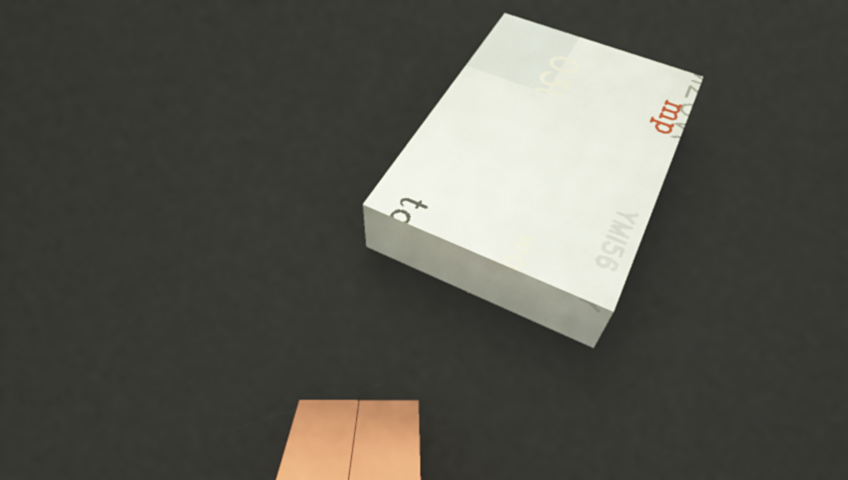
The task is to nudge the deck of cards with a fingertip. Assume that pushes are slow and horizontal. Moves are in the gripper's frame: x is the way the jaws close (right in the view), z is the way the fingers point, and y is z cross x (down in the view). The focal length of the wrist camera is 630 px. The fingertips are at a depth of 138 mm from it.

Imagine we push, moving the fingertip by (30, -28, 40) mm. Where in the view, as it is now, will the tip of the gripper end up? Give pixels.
(481, 238)

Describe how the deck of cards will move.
It slides along with almost no turn.
